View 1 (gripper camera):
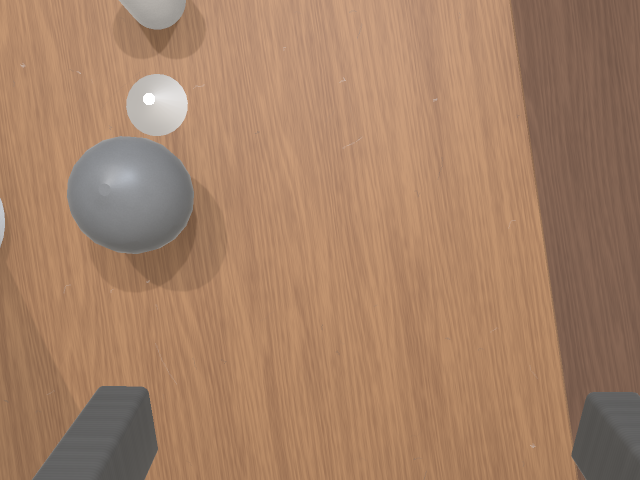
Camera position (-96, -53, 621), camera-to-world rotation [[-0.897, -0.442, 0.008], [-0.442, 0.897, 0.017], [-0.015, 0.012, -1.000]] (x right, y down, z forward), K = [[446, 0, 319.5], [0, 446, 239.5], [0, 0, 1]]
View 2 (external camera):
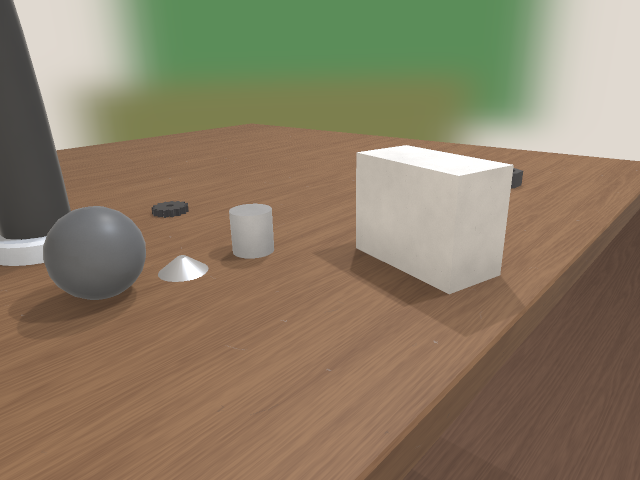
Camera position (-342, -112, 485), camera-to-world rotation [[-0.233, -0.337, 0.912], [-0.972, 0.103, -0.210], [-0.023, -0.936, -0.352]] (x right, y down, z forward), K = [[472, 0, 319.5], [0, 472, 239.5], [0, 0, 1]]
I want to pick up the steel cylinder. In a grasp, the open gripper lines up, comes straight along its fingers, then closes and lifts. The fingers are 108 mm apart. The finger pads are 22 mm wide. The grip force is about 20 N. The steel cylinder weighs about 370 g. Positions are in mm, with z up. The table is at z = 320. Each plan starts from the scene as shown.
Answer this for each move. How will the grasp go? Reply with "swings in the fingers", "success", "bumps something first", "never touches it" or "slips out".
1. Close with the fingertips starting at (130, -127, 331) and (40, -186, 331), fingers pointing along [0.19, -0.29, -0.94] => success
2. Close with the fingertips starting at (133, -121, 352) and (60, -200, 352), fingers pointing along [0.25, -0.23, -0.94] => slips out
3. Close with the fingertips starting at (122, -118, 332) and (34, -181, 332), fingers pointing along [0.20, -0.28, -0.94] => success
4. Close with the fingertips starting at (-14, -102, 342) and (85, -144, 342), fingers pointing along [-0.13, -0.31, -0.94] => bumps something first
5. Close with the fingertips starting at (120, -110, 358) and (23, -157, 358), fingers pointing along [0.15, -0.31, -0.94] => slips out
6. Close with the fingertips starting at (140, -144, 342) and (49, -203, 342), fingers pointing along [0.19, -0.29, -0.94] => slips out
